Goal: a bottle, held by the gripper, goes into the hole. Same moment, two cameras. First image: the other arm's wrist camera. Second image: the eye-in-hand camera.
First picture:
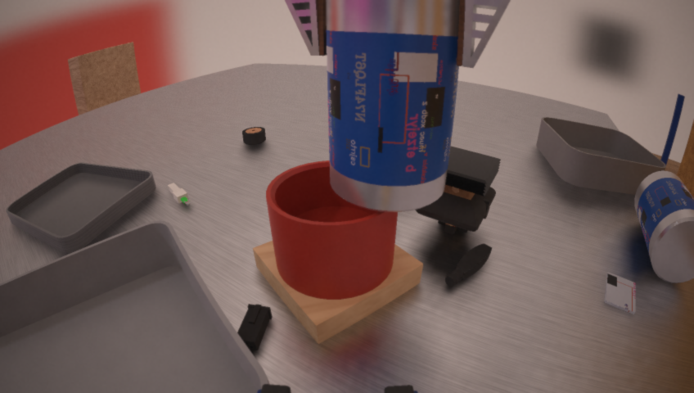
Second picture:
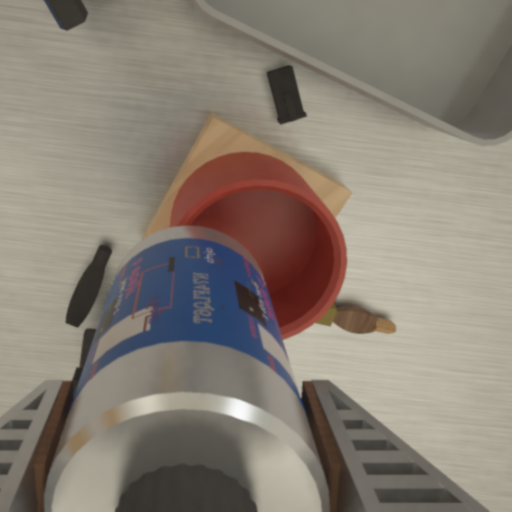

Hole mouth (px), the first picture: (332, 187)
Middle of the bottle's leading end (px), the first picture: (387, 183)
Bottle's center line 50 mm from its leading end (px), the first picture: (392, 81)
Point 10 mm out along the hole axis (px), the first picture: (332, 168)
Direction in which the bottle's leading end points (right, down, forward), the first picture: [0.01, 0.86, 0.51]
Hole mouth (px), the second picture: (256, 266)
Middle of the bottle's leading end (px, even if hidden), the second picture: (188, 295)
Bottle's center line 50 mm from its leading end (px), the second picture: (187, 384)
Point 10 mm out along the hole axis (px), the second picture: (260, 278)
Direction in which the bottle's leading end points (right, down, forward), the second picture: [0.01, -0.27, 0.96]
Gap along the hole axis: 3 mm
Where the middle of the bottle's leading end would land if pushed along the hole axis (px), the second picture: (188, 291)
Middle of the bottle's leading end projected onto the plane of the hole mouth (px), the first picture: (387, 187)

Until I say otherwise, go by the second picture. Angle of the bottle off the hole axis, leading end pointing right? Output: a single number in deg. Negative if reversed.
0

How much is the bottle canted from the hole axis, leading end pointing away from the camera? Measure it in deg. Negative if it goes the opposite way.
1

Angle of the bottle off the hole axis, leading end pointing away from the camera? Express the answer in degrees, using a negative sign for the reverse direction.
1

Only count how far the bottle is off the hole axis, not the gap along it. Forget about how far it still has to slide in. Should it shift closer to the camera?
Yes

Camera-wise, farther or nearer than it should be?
Farther

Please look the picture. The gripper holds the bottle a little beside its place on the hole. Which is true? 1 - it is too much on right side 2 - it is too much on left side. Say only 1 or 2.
2

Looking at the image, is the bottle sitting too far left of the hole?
Yes
